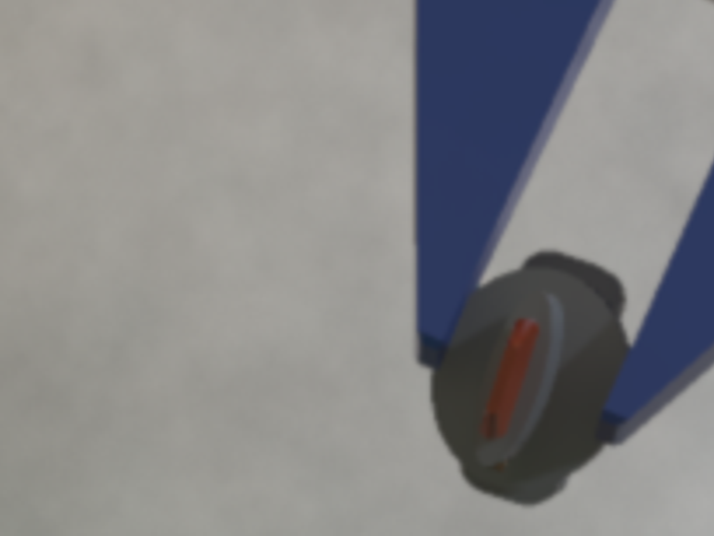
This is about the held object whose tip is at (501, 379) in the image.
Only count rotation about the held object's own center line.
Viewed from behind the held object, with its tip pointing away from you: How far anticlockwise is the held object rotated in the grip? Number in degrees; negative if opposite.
-4.3
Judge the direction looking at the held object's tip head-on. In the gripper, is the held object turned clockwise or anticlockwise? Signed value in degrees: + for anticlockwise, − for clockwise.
4.3
